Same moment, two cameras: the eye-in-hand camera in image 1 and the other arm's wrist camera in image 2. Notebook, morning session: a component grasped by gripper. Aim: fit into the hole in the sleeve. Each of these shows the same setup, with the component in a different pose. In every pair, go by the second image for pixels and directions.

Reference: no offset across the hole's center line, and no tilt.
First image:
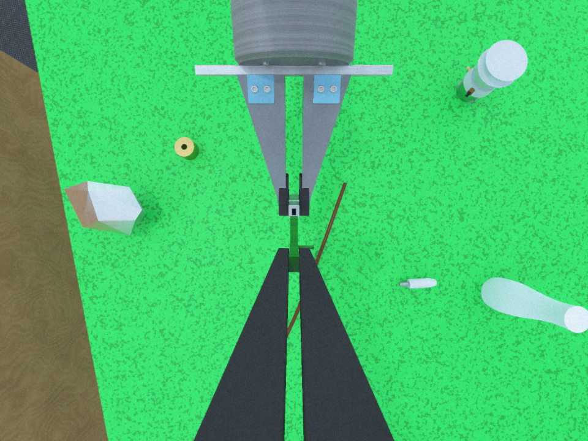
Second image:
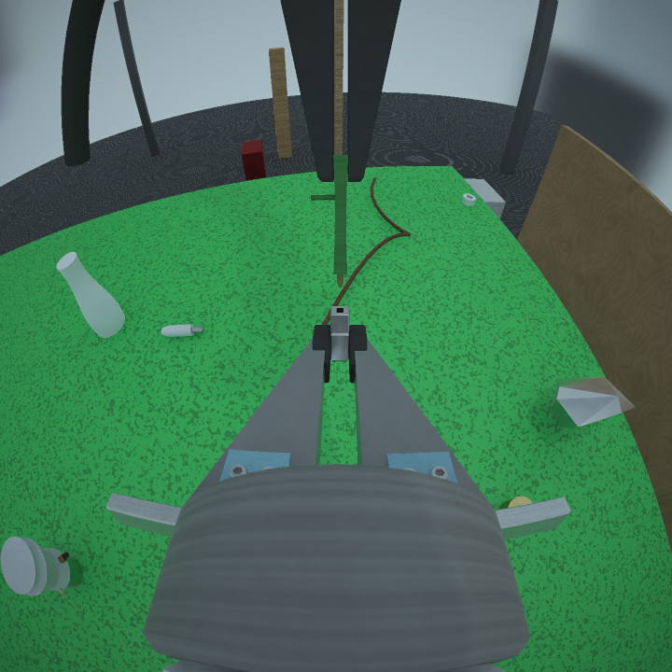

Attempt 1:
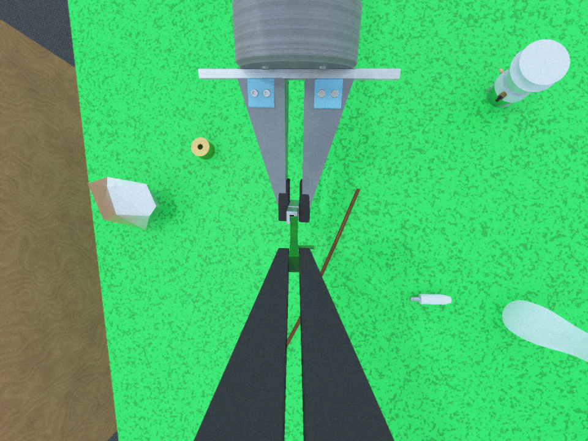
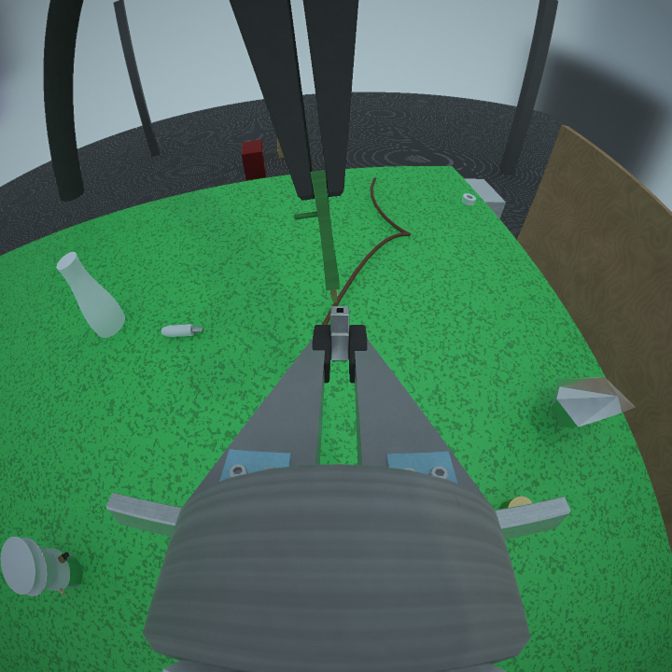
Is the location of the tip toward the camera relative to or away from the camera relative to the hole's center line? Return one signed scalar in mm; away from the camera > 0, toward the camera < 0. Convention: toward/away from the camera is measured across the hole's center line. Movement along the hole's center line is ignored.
-2.3
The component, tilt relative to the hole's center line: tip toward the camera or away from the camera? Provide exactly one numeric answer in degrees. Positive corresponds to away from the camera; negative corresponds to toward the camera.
0.0
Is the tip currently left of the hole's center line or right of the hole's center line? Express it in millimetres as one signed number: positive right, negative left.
-2.2
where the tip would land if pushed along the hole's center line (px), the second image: (335, 312)

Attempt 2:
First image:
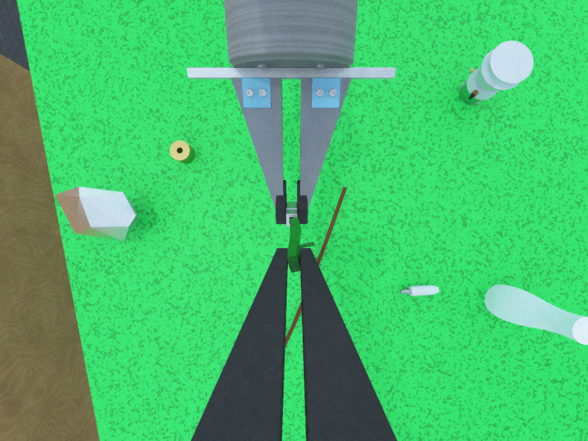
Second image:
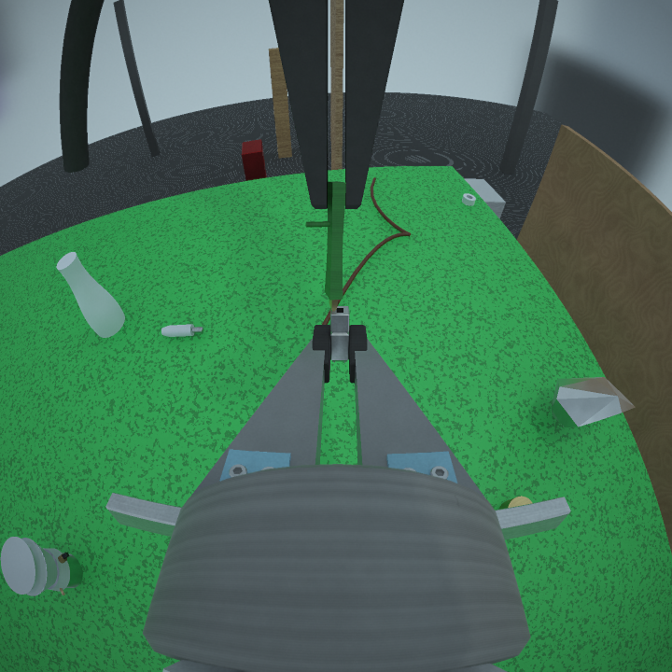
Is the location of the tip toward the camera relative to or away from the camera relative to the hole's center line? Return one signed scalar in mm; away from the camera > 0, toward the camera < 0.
-0.6
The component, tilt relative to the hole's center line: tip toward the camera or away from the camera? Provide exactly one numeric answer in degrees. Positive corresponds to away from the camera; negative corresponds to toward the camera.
1.6
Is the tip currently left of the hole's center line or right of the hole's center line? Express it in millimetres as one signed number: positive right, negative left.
-3.0
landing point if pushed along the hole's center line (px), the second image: (333, 310)

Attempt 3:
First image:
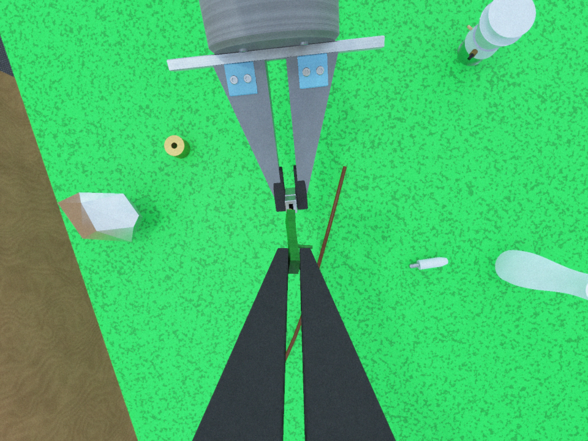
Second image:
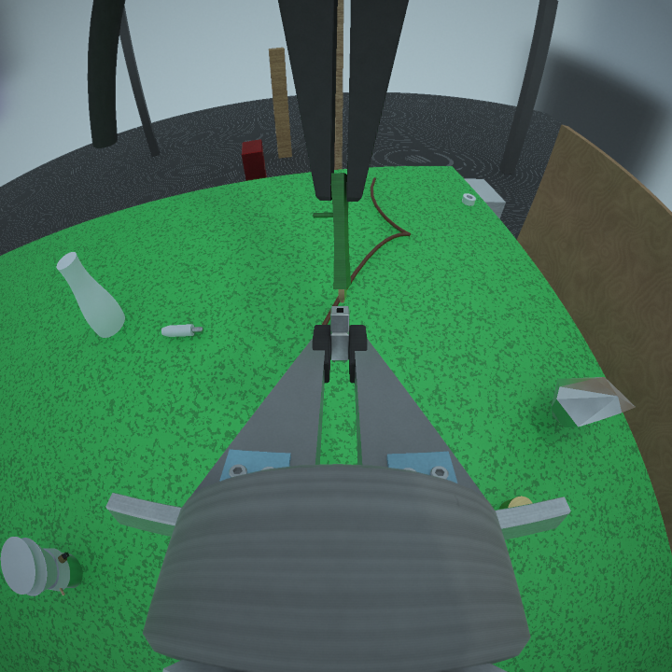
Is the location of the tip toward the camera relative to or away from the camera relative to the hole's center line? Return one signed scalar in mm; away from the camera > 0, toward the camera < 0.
0.0
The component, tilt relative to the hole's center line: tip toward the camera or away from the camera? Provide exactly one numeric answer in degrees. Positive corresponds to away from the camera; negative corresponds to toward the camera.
-5.8
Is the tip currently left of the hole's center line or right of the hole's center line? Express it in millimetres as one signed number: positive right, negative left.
1.1
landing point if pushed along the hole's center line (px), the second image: (342, 310)

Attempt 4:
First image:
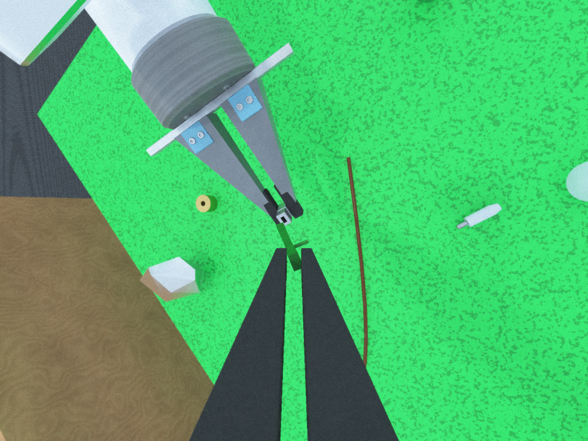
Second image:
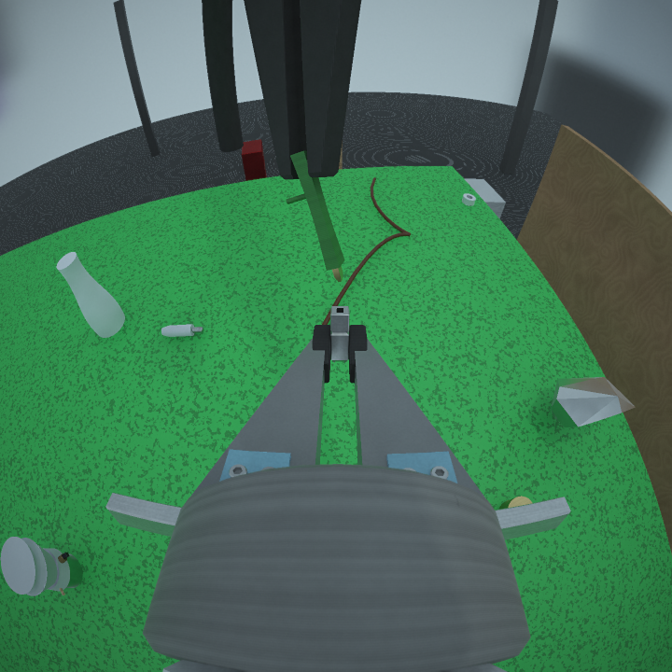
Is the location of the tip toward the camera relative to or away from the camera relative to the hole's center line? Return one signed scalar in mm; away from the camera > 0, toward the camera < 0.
-2.3
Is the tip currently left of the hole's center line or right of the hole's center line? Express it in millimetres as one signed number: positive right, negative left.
0.1
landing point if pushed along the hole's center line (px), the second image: (340, 312)
